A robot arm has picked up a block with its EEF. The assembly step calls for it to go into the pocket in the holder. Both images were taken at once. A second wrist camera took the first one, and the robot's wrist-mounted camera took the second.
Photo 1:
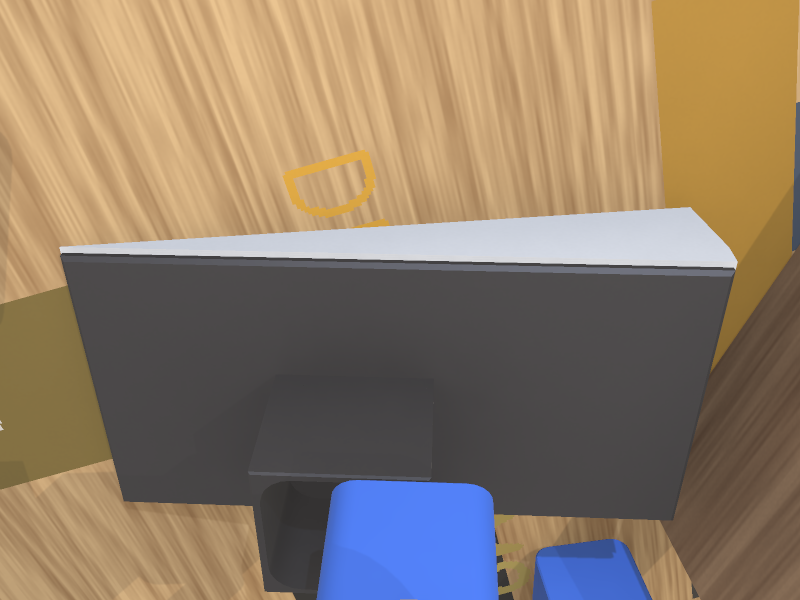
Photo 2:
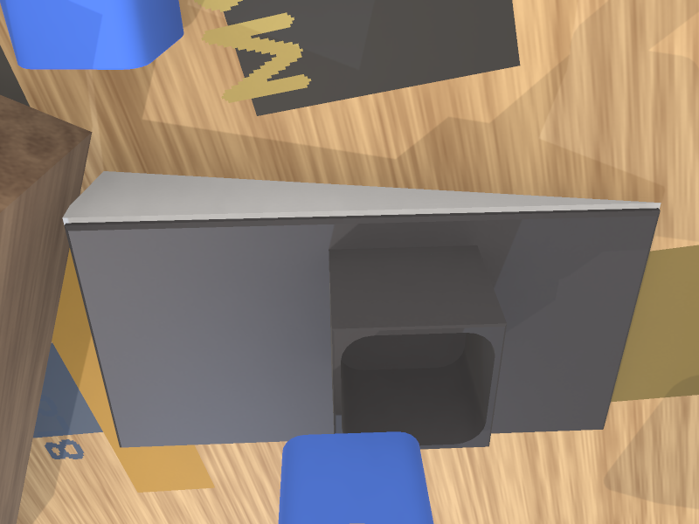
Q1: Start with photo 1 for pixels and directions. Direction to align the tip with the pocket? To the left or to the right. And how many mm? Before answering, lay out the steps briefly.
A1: Tip at [411, 531], pocket at [342, 539]
Gap along the axis ≈ 9.8 mm
Pushed straight in, it lands at [413, 488]
Its miss has a component of 66.1 px to the right
Scale that way ≈ 5.49 px/mm
Offset = 66.1 / 5.49 = 12.0 mm
Answer: left, 12.0 mm

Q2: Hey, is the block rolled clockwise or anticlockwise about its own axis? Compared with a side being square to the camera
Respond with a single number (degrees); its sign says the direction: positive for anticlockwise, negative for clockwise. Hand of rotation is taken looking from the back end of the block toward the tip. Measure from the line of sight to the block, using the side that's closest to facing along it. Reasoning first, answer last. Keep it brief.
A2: Across its tip, its midline runs from [336, 529] to [487, 534]
Square to the camera, that would run from [336, 528] to [487, 535]
So it's rolled about 1° anticlockwise
Answer: +1

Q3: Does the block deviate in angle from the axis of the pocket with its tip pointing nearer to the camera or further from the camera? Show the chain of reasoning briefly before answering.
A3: Tip at [411, 531]
10 mm back along its center line: [409, 584]
If it were straight, that would be at [409, 581]
The difference has a component of 3.2 px further from the camera
At about 4.19 px/mm, that's 3.2 / 4.19 = 0.8 mm
Its back end leans asin(0.8 / 10) = 5° that way, so its tip points nearer to the camera
Answer: nearer

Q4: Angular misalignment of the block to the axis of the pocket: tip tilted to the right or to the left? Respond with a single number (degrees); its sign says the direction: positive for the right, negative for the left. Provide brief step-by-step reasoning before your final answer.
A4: Tip at [411, 531]
10 mm back along its center line: [409, 584]
If it were straight, that would be at [409, 581]
The difference has a component of 0.6 px to the right
At about 6.37 px/mm, that's 0.6 / 6.37 = 0.1 mm
Its back end leans asin(0.1 / 10) = 1° that way, so its tip points to the left
Answer: -1

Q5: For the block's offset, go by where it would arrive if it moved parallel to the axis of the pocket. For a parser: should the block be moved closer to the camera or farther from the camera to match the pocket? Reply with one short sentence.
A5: It should be moved farther from the camera.

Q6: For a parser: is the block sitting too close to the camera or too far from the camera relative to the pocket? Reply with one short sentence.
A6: It is too close to the camera.
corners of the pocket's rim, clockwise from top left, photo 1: [256, 479], [422, 485], [420, 594], [271, 588]
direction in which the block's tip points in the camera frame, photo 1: [0.04, -0.60, 0.80]
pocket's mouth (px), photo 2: [416, 393]
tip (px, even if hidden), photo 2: [351, 483]
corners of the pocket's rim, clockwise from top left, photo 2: [340, 336], [498, 331], [483, 443], [341, 448]
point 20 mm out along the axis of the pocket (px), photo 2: [430, 473]
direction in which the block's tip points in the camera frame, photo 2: [-0.04, -0.47, 0.88]
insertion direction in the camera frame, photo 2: [-0.05, -0.53, 0.84]
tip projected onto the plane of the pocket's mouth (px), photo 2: [349, 445]
